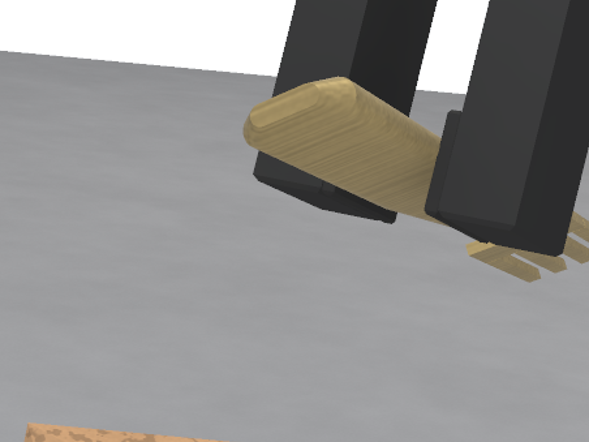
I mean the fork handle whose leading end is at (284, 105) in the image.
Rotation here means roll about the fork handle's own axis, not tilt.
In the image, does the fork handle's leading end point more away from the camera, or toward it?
Toward

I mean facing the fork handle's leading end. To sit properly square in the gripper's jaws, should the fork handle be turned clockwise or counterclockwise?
Clockwise

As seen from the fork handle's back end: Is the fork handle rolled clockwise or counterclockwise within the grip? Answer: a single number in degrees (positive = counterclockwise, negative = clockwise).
-31
